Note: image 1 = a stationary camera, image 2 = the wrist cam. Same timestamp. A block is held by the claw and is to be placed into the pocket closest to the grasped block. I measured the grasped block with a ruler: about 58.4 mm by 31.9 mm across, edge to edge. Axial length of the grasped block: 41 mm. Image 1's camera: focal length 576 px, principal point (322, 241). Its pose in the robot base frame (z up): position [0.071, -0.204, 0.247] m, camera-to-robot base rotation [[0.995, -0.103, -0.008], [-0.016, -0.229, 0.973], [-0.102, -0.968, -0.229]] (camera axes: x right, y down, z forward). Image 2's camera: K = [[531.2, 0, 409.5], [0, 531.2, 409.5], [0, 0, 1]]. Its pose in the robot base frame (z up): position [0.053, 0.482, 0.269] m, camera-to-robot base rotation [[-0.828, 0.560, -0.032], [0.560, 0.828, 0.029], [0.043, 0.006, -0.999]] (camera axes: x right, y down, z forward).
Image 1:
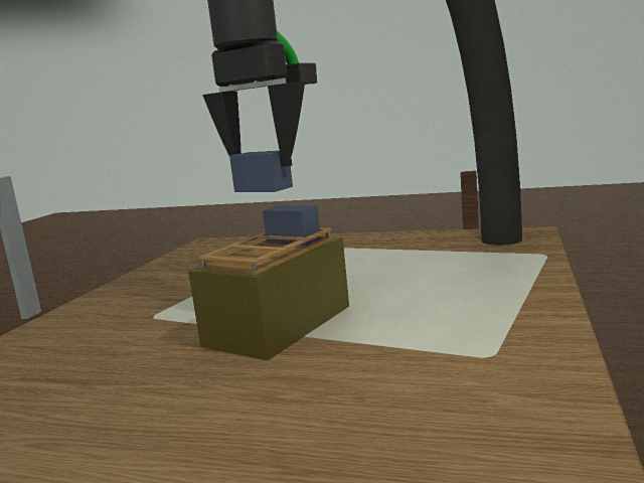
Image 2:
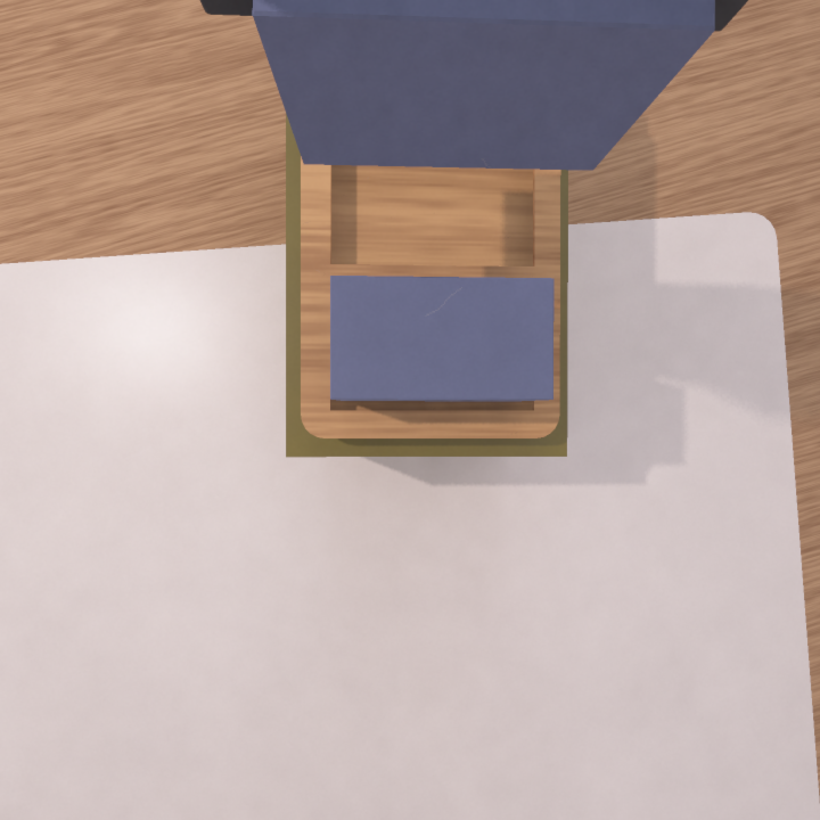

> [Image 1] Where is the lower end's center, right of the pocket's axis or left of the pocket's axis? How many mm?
1.2 mm right

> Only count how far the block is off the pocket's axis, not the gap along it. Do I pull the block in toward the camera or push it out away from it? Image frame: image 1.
Push it out away from the camera, 1.5 mm.

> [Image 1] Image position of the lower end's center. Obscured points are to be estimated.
(263, 189)

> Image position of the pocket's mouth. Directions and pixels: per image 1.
(269, 241)

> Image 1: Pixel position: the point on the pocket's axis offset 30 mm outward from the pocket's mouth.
(265, 216)

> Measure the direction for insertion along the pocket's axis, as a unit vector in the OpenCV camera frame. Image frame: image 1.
[0.10, 0.97, 0.23]

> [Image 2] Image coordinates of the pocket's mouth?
(433, 204)

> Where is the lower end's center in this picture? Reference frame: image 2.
(450, 88)

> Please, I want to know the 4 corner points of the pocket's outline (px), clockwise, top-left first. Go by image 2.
(330, 142), (534, 146), (534, 266), (330, 263)

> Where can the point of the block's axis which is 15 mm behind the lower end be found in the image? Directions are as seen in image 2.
(460, 37)

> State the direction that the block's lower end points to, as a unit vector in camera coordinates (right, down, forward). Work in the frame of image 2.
[-0.04, -0.01, 1.00]

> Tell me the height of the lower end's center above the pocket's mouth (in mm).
60.5

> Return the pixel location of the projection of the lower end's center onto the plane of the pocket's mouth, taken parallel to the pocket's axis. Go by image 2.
(427, 203)

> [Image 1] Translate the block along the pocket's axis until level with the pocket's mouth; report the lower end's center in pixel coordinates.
(270, 242)
